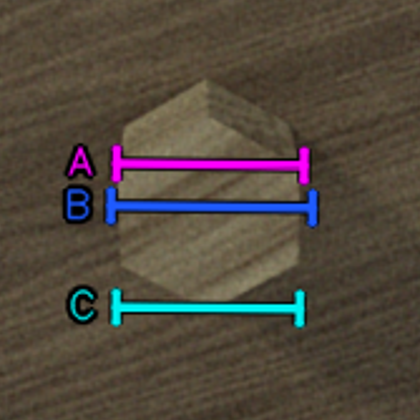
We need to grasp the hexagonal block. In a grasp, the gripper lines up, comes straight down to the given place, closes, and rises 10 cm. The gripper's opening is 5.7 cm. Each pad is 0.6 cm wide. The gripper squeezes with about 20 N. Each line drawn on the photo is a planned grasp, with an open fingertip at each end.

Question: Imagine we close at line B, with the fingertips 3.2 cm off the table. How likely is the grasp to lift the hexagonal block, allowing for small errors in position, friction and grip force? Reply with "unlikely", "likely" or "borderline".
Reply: likely
